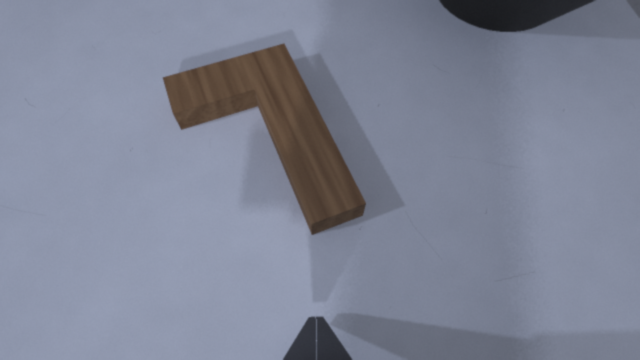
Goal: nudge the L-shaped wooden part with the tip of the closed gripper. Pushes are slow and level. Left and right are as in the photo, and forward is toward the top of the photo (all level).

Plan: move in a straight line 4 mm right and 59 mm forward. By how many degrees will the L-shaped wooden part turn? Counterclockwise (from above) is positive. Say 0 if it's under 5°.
6

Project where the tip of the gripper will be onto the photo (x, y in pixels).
(324, 192)

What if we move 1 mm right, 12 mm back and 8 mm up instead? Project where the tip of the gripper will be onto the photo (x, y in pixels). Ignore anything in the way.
(319, 350)
